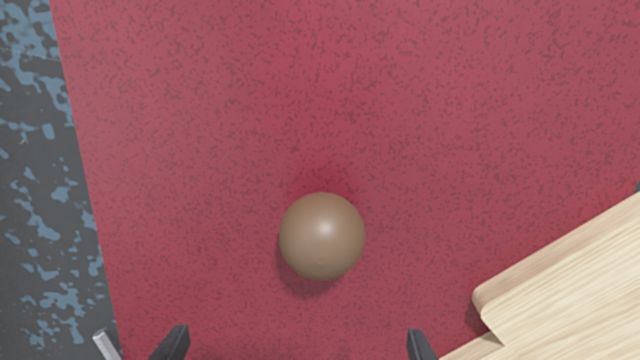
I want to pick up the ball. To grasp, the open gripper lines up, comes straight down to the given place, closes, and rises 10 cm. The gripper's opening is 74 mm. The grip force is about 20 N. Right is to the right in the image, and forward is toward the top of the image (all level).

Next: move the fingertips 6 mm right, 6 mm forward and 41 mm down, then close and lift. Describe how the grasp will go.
It slips out as the fingers close.

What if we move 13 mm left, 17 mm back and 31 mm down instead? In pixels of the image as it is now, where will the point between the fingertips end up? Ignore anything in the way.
[275, 308]

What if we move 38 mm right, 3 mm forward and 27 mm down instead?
[395, 279]
